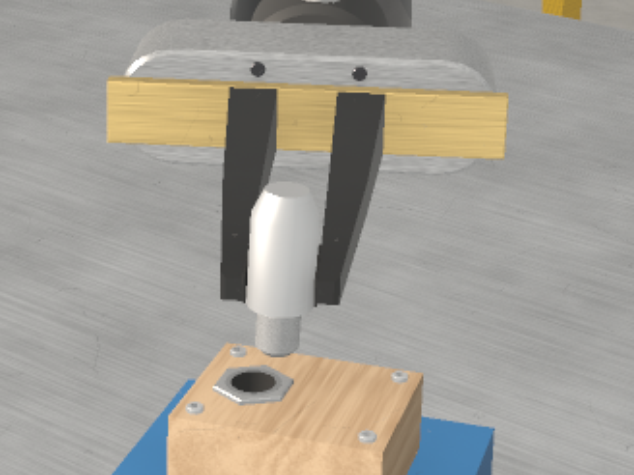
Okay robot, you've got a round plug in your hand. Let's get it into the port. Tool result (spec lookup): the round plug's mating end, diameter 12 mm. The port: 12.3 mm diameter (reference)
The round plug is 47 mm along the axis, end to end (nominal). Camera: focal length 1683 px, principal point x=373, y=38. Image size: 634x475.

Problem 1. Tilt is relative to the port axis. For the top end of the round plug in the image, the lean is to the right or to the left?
right
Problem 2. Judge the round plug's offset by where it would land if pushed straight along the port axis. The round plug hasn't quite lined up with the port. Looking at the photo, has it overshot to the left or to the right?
It has overshot to the right.
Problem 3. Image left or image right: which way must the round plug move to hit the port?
Image left
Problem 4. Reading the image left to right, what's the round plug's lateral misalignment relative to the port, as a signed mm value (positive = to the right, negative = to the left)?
+6.1 mm
